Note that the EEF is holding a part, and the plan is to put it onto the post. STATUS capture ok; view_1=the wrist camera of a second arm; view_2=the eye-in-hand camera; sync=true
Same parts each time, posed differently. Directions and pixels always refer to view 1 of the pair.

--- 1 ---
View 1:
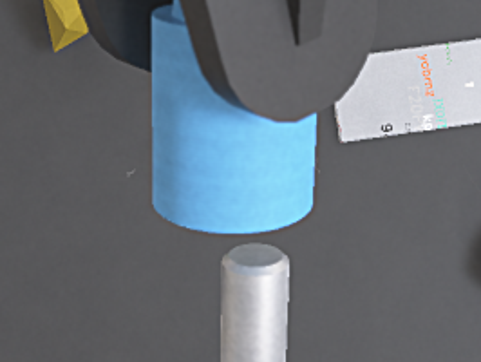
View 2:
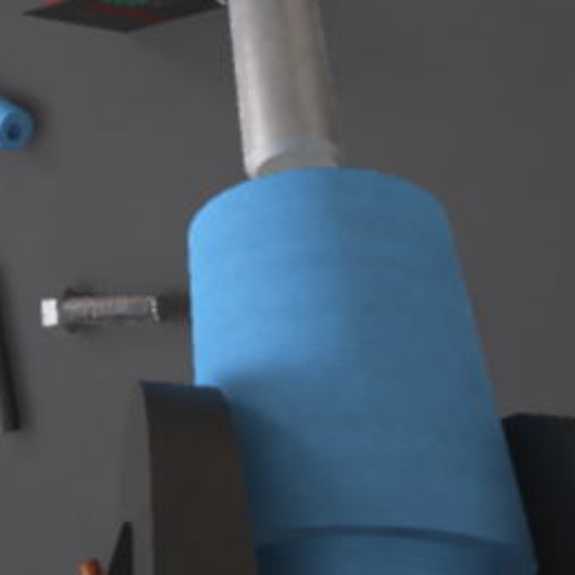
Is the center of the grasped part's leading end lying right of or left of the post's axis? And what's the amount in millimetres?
left, 2.9 mm
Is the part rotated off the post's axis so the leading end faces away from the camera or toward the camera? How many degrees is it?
0.0 degrees
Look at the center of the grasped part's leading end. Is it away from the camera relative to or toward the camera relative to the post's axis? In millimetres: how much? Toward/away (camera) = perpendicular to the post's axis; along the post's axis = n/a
toward, 3.0 mm
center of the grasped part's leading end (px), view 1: (233, 202)

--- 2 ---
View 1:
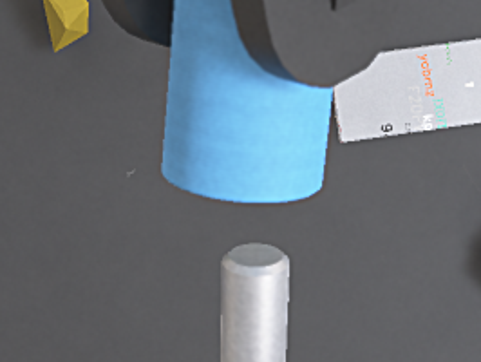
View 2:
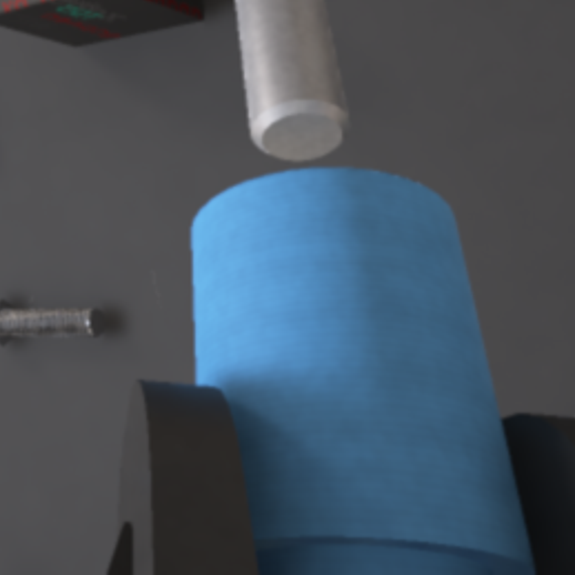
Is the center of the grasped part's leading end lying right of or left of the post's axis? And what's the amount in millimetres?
left, 1.9 mm
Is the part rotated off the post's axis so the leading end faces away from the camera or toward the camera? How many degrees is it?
toward, 3.4 degrees
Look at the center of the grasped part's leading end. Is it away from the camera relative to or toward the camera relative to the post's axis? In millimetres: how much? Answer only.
toward, 3.2 mm
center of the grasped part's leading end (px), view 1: (242, 177)

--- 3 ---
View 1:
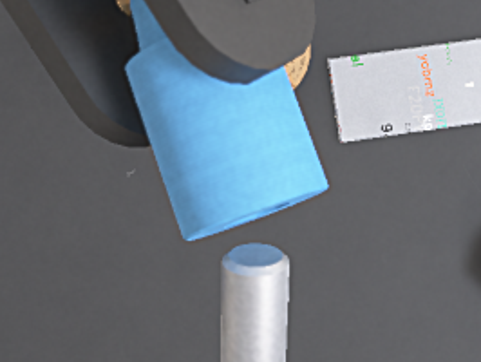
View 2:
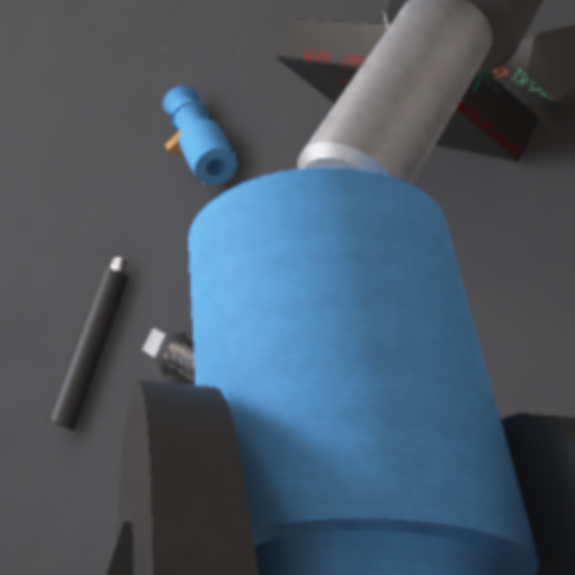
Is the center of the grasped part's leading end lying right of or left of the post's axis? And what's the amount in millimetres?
0.0 mm
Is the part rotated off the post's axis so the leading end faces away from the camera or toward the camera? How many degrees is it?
toward, 25.9 degrees
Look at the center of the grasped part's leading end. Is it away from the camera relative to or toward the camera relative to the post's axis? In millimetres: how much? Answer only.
0.0 mm
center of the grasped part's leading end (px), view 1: (257, 214)
